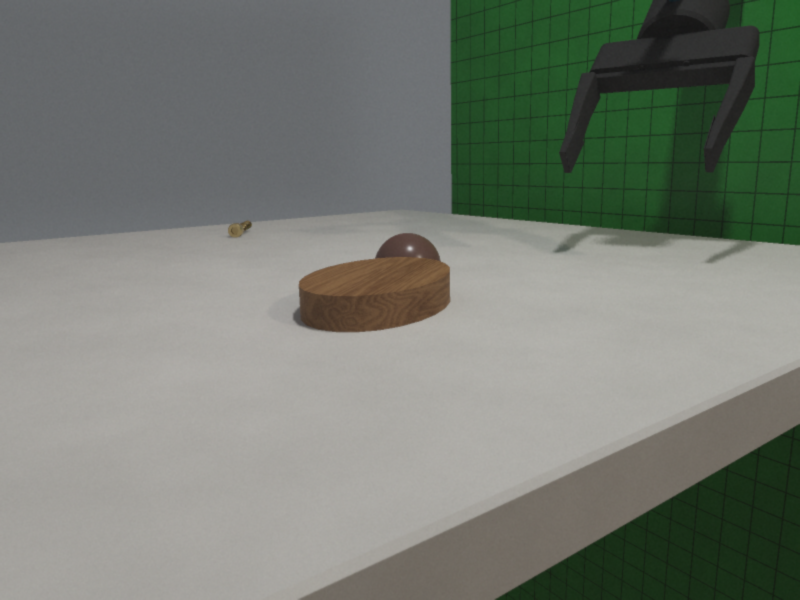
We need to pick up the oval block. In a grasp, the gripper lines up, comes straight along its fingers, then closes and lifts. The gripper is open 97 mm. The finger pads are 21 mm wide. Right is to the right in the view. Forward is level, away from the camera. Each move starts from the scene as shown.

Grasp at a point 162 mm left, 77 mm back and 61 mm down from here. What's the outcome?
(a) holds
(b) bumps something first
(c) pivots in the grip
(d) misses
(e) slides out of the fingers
e

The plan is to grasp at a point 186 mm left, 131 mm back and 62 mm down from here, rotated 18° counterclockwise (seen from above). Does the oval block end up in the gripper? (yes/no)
yes

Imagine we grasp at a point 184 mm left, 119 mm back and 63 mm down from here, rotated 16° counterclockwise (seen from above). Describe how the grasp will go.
It's held firmly, and lifts cleanly.

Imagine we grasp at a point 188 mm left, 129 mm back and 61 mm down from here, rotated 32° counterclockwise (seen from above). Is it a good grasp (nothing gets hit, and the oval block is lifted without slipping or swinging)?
Yes

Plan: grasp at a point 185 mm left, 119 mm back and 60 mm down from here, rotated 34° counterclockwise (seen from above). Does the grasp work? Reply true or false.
true

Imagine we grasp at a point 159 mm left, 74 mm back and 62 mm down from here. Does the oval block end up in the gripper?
No

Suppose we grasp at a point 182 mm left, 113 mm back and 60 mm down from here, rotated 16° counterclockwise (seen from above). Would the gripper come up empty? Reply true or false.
false

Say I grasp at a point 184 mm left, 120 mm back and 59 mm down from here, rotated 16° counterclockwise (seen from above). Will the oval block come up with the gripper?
Yes.

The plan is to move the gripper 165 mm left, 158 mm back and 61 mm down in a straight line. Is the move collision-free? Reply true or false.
false

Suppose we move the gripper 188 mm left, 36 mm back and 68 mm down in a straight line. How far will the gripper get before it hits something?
About 130 mm

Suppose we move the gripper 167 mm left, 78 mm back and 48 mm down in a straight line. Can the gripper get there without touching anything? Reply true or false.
true
